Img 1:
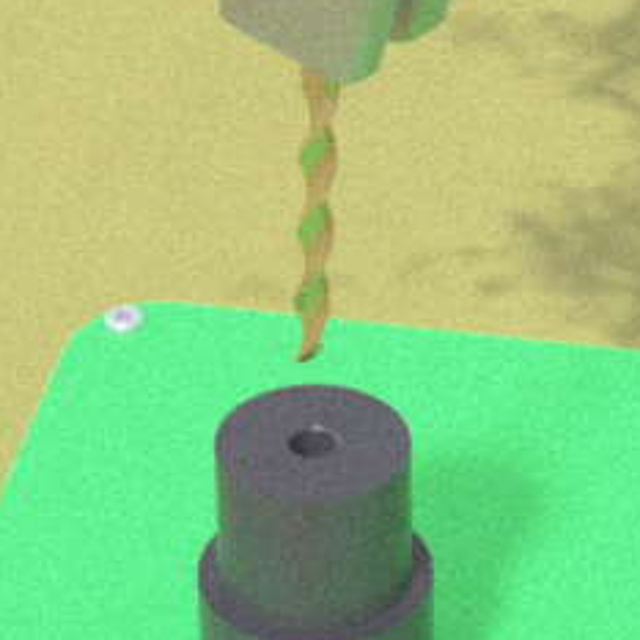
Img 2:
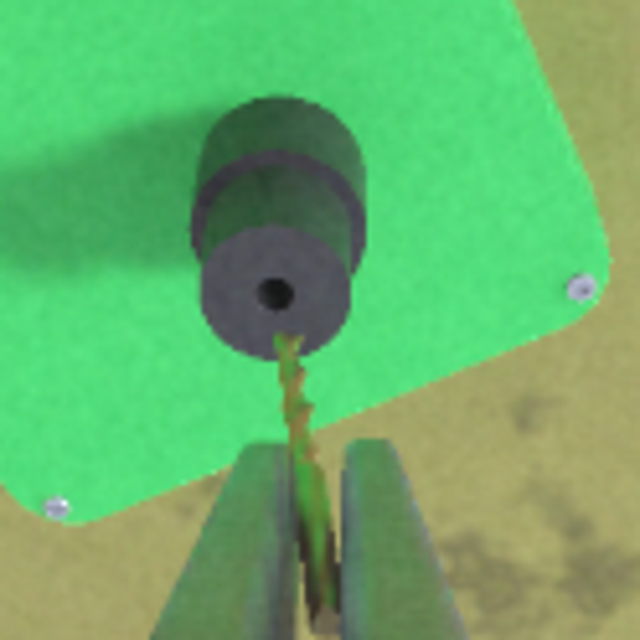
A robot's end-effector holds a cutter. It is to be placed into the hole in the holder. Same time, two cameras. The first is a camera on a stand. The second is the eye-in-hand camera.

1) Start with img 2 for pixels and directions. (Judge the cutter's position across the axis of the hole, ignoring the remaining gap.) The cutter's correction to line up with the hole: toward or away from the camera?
Away
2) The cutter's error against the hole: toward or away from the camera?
Toward
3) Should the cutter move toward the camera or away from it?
away
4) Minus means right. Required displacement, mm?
2 mm
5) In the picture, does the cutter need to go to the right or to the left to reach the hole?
It needs to go to the left.
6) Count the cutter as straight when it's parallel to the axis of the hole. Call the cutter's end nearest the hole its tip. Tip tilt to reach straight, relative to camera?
7.4° toward the camera.
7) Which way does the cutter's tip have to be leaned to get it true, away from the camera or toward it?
Toward
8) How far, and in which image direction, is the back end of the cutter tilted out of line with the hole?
4.4° to the right
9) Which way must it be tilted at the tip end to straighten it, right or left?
right
